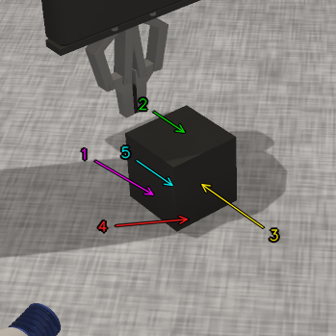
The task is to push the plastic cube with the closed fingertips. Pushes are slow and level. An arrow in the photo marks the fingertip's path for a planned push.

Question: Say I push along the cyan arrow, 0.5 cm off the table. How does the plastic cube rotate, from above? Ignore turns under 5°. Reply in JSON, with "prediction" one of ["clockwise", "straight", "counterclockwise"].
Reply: {"prediction": "straight"}

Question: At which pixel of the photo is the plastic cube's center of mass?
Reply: (181, 167)

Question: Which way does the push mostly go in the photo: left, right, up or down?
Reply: right
